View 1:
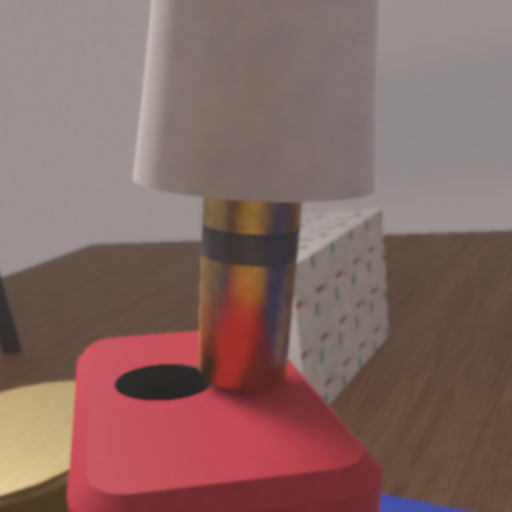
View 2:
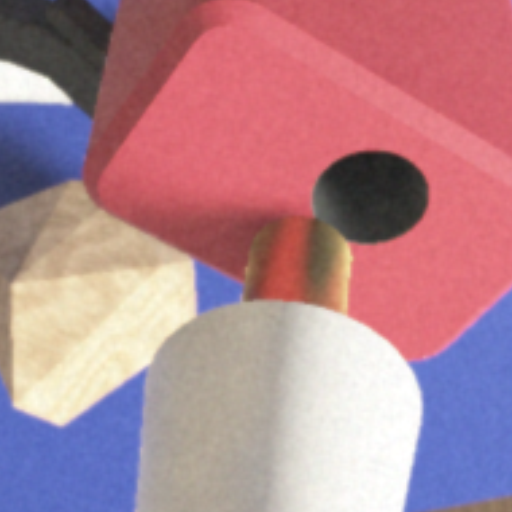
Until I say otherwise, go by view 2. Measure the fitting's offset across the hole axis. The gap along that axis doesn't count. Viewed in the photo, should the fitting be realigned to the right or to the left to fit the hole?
Right
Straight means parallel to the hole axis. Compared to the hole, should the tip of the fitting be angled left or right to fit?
Left.
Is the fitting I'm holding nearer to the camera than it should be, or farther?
It's farther than it should be.
